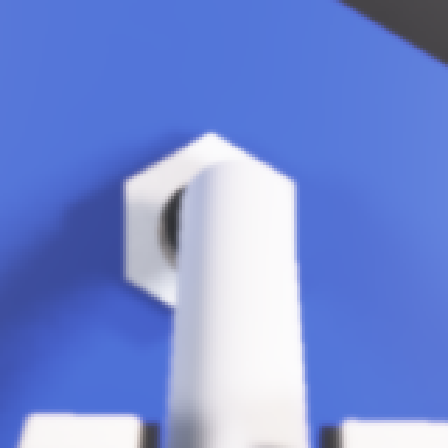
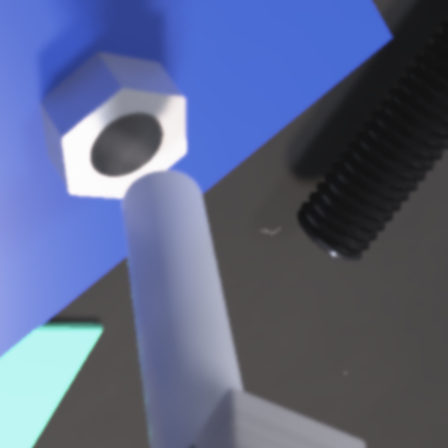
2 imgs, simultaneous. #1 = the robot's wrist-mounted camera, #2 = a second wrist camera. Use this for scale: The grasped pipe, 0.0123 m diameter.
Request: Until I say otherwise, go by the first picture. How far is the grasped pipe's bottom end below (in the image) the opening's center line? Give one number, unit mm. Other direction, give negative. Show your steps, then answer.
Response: Tip at (236, 208), opening at (210, 230)
Gap along the axis ≈ 9.6 mm
Pushed straight in, it lands at (235, 205)
Its miss has a component of 25.4 px toward the top of the picture
Scale that way ≈ 8.47 px/mm
Offset = 25.4 / 8.47 = 3.0 mm
=> -3.0

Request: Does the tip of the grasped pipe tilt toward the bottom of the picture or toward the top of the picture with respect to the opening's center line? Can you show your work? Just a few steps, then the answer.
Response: Tip at (236, 208)
30 mm back along its center line: (236, 339)
If it were straight, that would be at (239, 219)
The difference has a component of 121.8 px toward the bottom of the picture
At about 10.44 px/mm, that's 121.8 / 10.44 = 11.7 mm
Its back end leans asin(11.7 / 30) = 23° that way, so its tip points toward the top of the picture
=> Up
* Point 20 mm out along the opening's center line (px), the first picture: (209, 239)
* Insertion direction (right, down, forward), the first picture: [-0.02, -0.07, 1.00]
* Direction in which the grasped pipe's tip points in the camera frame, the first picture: [-0.01, -0.46, 0.89]
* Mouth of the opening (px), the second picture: (126, 146)
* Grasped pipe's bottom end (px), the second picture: (162, 203)
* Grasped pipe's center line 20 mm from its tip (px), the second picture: (176, 287)
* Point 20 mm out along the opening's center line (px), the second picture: (185, 234)
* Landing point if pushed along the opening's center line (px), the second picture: (135, 162)

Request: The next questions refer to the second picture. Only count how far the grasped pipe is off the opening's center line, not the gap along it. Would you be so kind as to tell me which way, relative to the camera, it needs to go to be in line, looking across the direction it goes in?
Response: Toward the camera

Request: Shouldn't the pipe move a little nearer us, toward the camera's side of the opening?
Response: Yes
